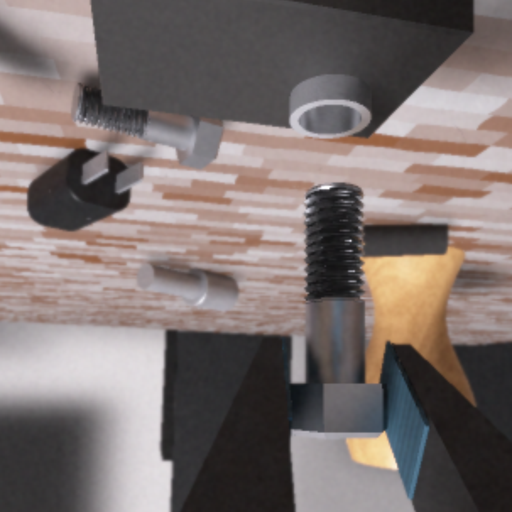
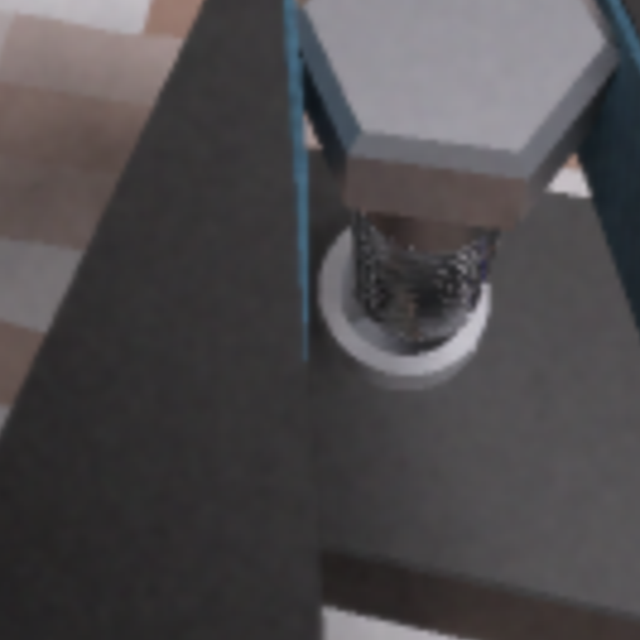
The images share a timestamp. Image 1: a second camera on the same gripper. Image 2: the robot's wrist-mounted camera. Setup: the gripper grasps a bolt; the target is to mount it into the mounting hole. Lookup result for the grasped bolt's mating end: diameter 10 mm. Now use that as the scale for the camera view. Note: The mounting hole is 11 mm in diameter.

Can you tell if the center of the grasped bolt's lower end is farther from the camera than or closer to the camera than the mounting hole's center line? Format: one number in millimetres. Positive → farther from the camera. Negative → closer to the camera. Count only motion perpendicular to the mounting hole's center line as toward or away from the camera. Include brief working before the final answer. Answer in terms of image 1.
Image 1: tip at (333, 192), mounting hole at (329, 120)
Image 2: tip at (417, 279), mounting hole at (403, 291)
Let g be the gap along the axis, d the offset away from image 1's camera, and s the offset to the right in image 1
s ≈ 0.9 mm
In image 1 it looks 11.2 mm out along the axis: 0.89 g + 0.45 d = 11.2
In image 2 it looks 1.1 mm out along the axis: 0.34 g + 0.86 d - 0.37 s = 1.1
Solving: g = 14.7 mm, d = -4.1 mm
Answer: -4.1
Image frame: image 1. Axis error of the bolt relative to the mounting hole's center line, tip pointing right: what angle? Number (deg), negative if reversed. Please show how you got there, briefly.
Tip at (333, 192)
30 mm back along its center line: (335, 373)
If it were straight, that would be at (329, 373)
The difference has a component of 5.9 px right
At about 6.29 px/mm, that's 5.9 / 6.29 = 0.9 mm
Its tail end leans asin(0.9 / 30) = 2° that way, so its tip points left
Answer: -2
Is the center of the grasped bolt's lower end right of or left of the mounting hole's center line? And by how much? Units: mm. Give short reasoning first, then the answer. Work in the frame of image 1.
Tip at (333, 192), mounting hole at (329, 120)
Gap along the axis ≈ 14.5 mm
Pushed straight in, it lands at (335, 108)
Its miss has a component of 5.3 px right
Scale that way ≈ 5.91 px/mm
Offset = 5.3 / 5.91 = 0.9 mm
Answer: 0.9 mm right
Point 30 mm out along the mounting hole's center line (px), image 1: (325, 288)
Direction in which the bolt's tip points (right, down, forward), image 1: [0.01, -1.00, 0.08]
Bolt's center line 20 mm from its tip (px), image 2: (431, 172)
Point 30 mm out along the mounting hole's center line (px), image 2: (434, 140)
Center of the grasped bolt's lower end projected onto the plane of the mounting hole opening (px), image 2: (403, 340)
